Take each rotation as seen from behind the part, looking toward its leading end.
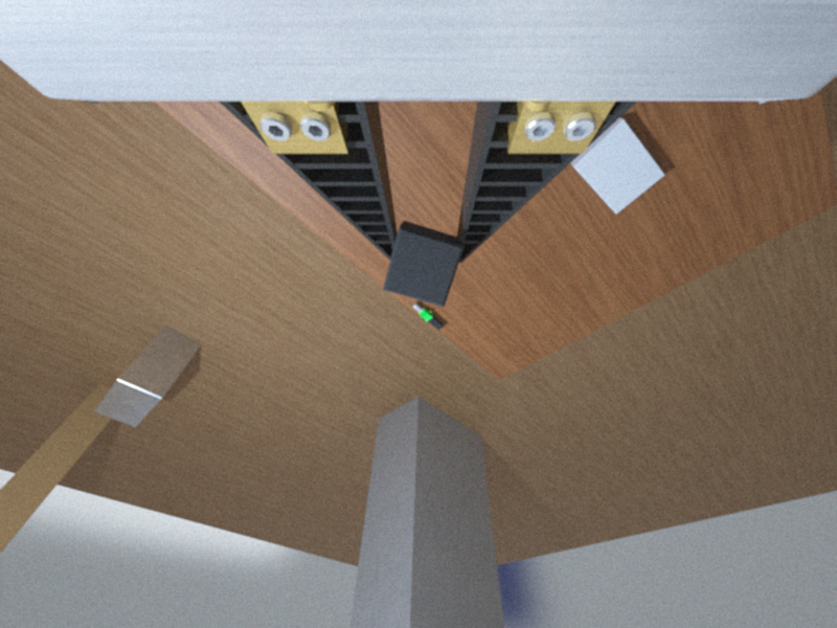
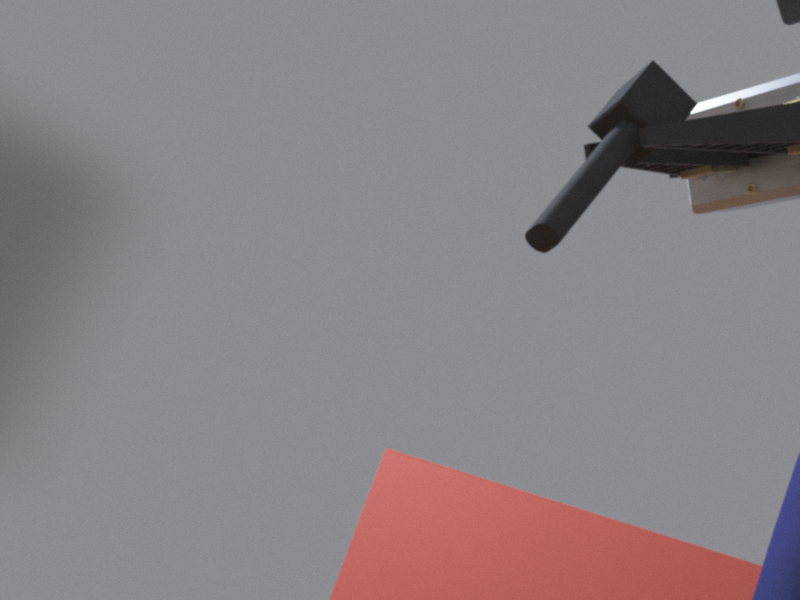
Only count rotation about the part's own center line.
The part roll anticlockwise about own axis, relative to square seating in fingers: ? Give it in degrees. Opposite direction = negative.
-17
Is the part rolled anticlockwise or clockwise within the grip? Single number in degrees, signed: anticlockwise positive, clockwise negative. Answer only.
-17
